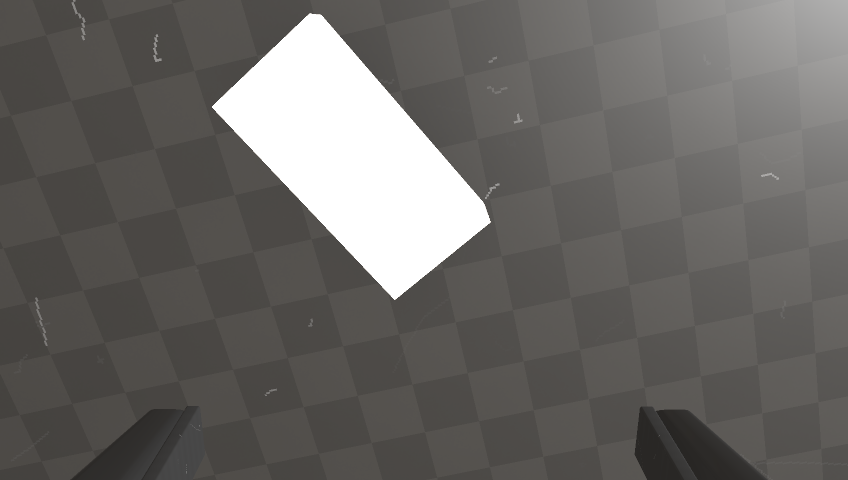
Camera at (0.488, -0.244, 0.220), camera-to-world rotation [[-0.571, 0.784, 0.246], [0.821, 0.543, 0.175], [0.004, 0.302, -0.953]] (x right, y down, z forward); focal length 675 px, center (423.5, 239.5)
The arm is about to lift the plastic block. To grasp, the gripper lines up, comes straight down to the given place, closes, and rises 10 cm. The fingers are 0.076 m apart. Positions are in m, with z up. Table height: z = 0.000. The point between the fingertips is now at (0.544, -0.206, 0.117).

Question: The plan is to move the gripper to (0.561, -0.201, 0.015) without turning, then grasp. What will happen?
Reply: A finger catches its edge, and pushes it aside.

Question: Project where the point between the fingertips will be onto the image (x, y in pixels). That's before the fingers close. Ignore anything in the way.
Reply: (403, 296)

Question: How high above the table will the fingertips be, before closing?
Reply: 0.015 m
